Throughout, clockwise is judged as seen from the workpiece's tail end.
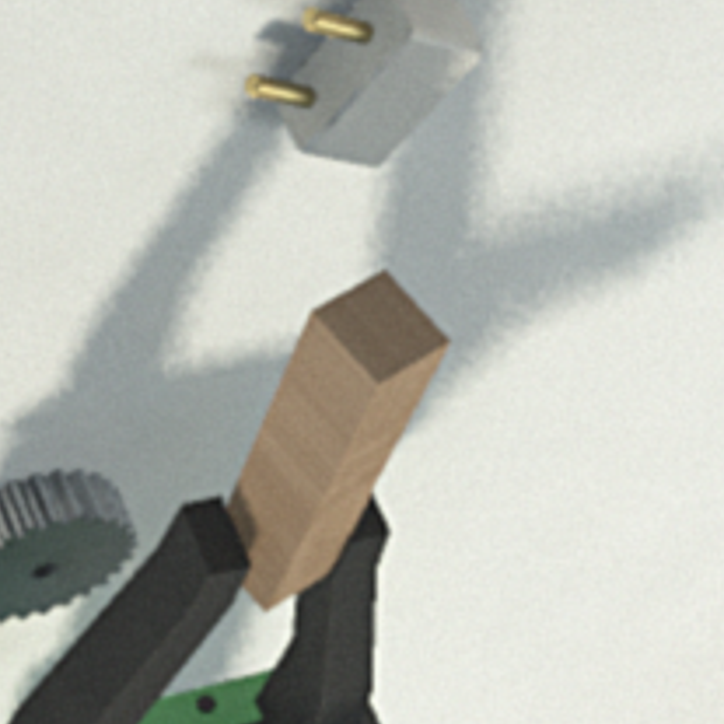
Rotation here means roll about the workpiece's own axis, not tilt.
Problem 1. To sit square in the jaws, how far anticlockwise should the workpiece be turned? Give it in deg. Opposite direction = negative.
+18.6
